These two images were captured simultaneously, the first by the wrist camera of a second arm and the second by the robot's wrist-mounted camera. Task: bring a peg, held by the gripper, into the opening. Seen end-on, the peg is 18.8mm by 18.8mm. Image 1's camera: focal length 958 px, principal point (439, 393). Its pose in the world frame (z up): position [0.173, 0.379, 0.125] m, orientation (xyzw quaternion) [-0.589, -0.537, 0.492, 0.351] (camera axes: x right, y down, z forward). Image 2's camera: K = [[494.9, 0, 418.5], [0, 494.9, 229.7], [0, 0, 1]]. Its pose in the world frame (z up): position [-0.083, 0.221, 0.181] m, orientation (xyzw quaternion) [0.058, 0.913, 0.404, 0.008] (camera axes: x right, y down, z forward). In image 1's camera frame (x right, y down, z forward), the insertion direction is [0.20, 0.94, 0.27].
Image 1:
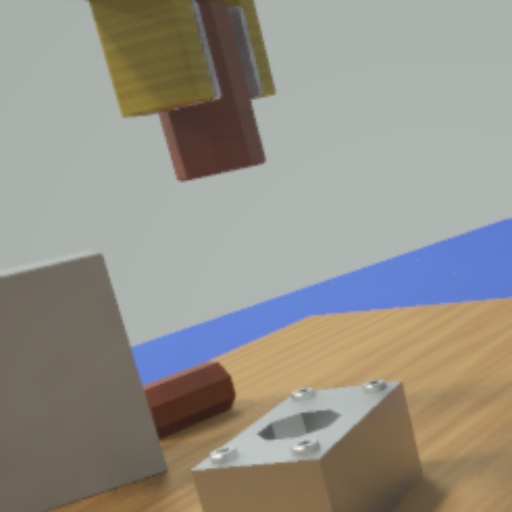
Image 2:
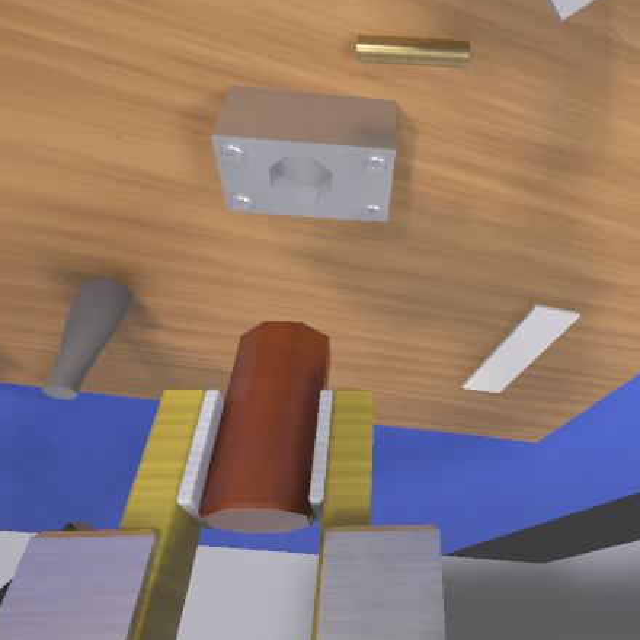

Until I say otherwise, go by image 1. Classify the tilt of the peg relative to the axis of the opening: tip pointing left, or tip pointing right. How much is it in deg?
0°
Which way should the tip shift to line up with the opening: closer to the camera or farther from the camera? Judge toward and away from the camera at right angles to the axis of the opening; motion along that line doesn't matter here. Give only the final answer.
closer
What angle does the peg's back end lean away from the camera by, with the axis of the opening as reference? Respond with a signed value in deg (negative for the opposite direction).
0
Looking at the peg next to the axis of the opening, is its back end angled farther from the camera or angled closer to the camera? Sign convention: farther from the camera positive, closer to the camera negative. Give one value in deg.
0
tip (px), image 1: (222, 173)
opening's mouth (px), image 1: (299, 424)
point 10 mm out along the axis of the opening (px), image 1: (288, 384)
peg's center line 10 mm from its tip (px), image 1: (210, 128)
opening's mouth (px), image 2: (301, 180)
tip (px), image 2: (287, 342)
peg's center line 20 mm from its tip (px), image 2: (272, 433)
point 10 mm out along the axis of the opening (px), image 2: (297, 202)
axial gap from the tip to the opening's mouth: 6.0 cm
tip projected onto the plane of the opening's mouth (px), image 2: (316, 168)
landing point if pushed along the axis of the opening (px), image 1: (287, 419)
